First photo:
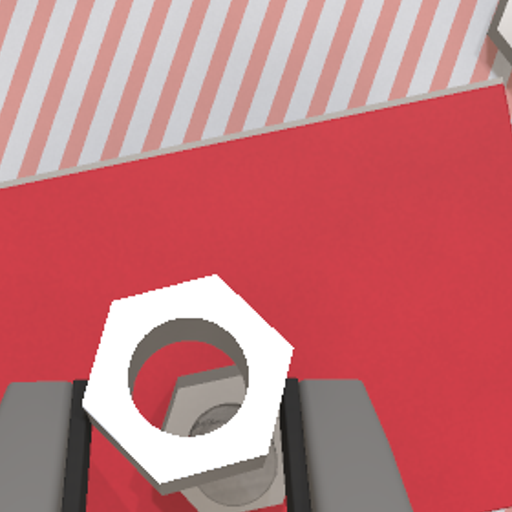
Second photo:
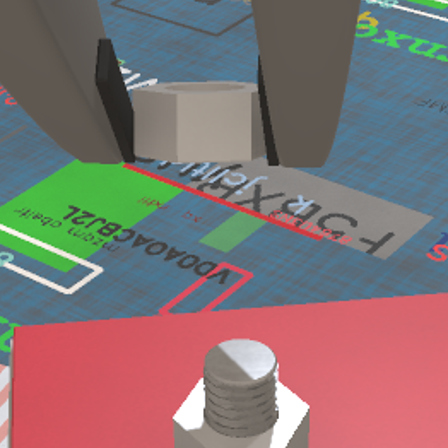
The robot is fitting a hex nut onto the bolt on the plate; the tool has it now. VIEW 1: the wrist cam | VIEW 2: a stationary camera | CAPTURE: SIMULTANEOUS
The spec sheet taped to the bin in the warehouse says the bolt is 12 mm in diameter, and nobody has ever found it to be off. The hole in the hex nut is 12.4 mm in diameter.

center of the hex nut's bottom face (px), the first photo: (189, 395)
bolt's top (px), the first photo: (234, 464)
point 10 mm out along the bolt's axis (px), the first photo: (238, 483)
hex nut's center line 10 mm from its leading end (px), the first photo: (188, 376)
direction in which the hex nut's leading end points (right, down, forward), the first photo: [0.00, 0.33, 0.94]
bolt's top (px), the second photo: (240, 359)
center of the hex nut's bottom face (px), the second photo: (205, 153)
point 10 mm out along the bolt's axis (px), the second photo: (239, 308)
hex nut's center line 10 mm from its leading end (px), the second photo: (204, 88)
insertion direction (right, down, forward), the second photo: [0.04, 0.81, 0.58]
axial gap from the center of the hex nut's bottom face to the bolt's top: 2.86 cm
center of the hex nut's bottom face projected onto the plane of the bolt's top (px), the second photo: (210, 304)
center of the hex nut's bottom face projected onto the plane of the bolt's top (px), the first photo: (186, 355)
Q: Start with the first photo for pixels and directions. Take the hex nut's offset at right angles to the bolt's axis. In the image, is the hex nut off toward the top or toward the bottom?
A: Top
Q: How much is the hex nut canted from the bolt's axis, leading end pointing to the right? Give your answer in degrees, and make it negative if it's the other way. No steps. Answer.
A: 1
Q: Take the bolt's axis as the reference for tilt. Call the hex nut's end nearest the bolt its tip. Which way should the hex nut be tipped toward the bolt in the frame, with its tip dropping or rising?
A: rising
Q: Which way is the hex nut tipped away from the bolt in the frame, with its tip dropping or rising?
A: dropping
